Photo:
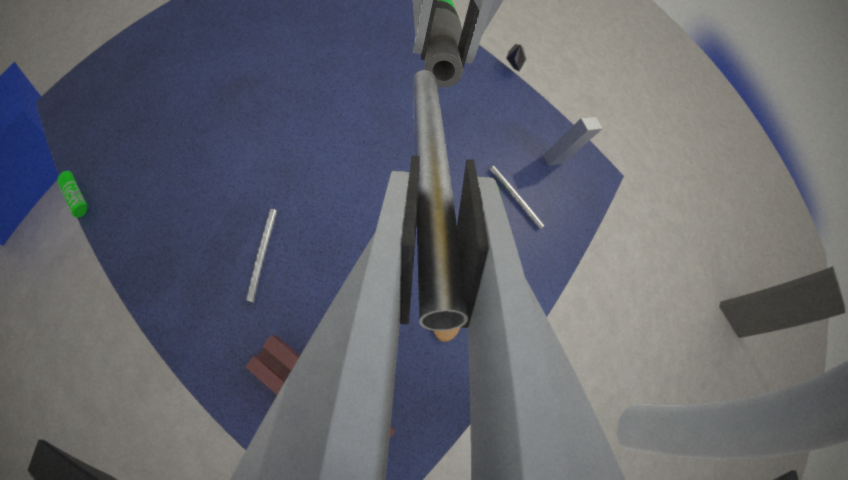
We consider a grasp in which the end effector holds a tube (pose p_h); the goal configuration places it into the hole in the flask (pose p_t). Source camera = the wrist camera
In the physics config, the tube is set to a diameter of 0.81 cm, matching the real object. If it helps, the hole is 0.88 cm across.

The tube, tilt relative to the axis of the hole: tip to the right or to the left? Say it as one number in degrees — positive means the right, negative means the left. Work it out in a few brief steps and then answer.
Tip at [424, 80]
50 mm back along its center line: [432, 169]
If it were straight, that would be at [422, 163]
The difference has a component of 9.8 px to the right
At about 4.23 px/mm, that's 9.8 / 4.23 = 2.3 mm
Its tail end leans asin(2.3 / 50) = 3° that way, so its tip points to the left
=> -3

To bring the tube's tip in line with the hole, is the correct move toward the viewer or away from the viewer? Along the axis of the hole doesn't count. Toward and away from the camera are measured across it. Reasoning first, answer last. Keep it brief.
Tip at [424, 80], hole at [443, 70]
Gap along the axis ≈ 13.6 mm
Pushed straight in, it lands at [424, 67]
Its miss has a component of 4.3 px toward the viewer
Scale that way ≈ 2.35 px/mm
Offset = 4.3 / 2.35 = 1.8 mm
=> away

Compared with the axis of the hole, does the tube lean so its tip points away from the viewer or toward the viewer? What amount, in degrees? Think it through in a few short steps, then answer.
If it were straight, the tube would be seen about 23° from end-on
It's seen about 25° from end-on
Its tail end leans 25 - 23 = 2° away from the viewer, so its tip points toward the viewer
=> toward, 2°

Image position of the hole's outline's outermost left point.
[432, 71]

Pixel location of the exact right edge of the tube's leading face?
[435, 79]

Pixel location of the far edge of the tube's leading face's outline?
[424, 90]

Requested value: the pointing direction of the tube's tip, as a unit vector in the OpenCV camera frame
[-0.02, -0.76, 0.65]
